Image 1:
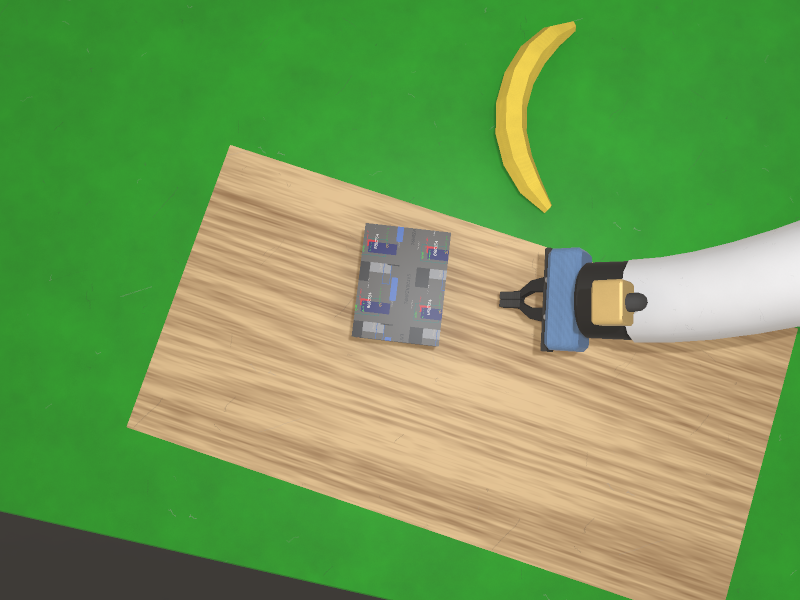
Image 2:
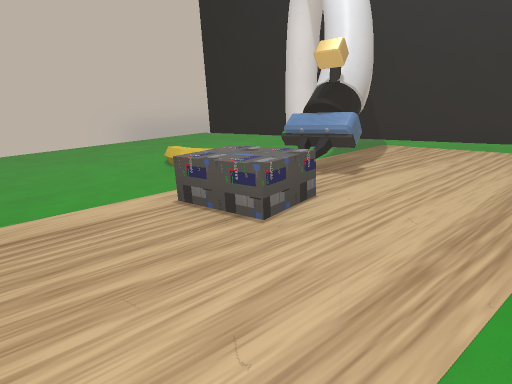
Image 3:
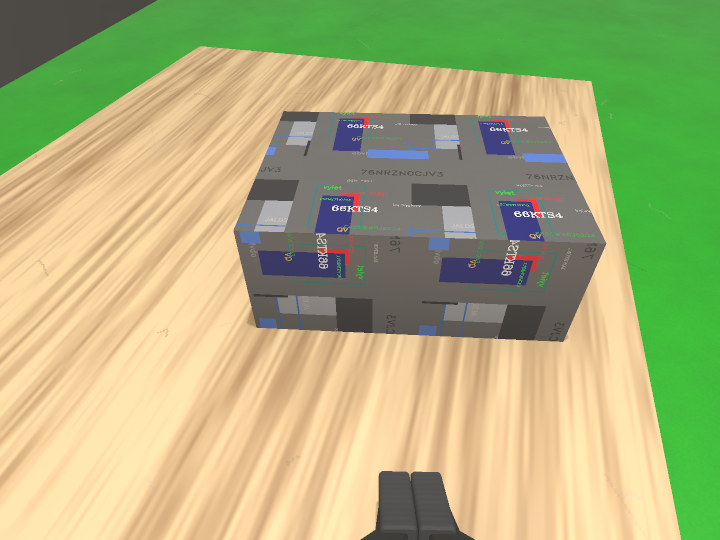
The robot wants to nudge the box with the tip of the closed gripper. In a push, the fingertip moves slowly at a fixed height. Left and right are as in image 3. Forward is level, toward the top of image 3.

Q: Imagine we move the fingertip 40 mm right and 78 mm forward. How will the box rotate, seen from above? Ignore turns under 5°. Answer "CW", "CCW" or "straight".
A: CCW
